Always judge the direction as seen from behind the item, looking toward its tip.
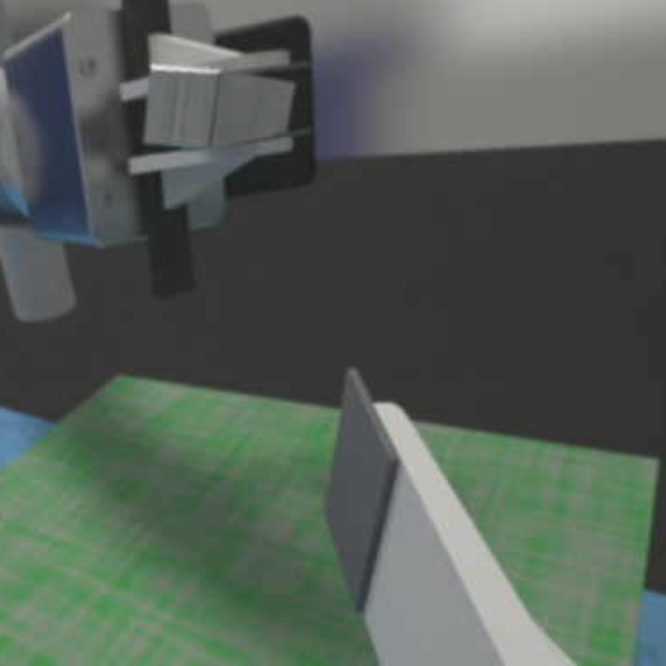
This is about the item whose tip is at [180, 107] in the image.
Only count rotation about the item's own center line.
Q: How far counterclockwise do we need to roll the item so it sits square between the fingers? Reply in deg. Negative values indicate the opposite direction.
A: -13
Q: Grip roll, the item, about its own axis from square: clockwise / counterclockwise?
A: counterclockwise
